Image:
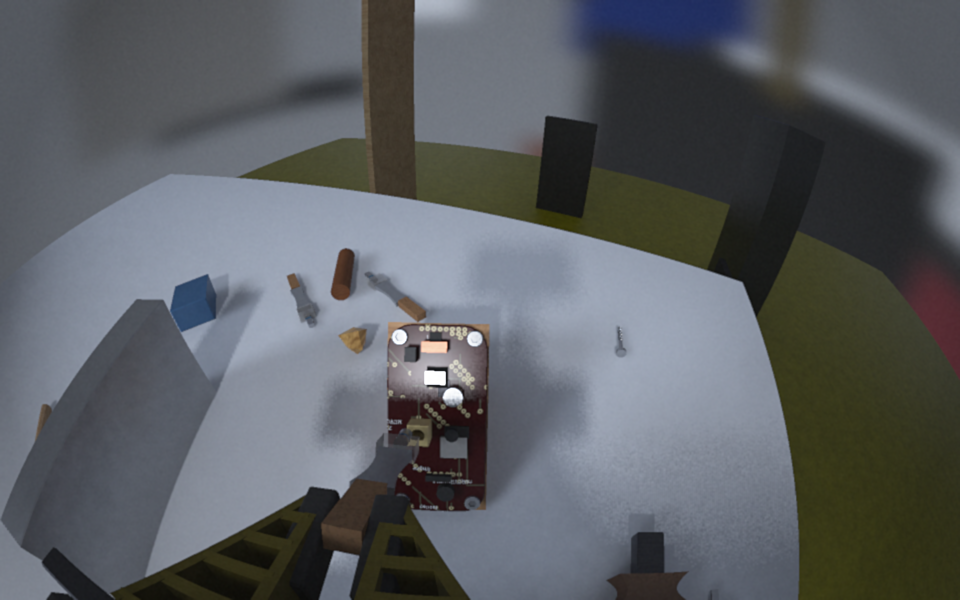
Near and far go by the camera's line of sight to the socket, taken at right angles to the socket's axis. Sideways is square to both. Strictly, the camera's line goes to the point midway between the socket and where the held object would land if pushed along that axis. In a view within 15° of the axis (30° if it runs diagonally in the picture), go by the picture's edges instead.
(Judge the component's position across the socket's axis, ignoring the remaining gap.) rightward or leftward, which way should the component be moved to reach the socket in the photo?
rightward
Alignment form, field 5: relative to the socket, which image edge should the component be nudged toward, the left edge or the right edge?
Right edge
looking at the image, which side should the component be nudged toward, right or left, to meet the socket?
right
